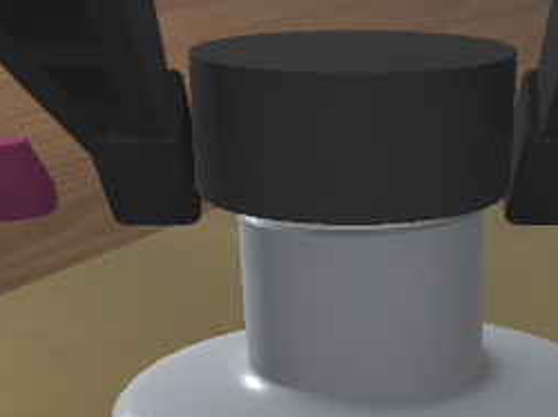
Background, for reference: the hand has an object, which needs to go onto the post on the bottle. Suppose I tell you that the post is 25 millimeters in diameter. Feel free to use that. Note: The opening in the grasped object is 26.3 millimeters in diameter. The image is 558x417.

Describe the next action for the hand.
Move the object 0.8 mm right and 1.2 mm away from the camera. Then guide it straight on.

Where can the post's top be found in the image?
(361, 199)

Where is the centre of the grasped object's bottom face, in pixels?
(352, 187)

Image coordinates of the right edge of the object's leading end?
(508, 187)

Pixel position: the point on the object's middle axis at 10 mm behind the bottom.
(352, 82)

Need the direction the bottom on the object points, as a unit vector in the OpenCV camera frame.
[0.00, 0.89, 0.46]

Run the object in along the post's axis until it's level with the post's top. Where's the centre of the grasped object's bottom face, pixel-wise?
(353, 202)

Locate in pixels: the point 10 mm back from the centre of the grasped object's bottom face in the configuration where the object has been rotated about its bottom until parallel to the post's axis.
(349, 82)
